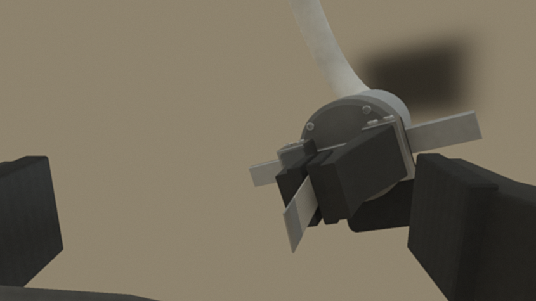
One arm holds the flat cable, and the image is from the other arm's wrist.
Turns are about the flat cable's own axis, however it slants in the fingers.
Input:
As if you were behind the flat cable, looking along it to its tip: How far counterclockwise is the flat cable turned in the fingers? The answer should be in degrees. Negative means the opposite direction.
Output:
10

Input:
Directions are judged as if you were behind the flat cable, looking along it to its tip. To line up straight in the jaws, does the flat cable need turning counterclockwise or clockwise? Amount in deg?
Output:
clockwise, 10 degrees
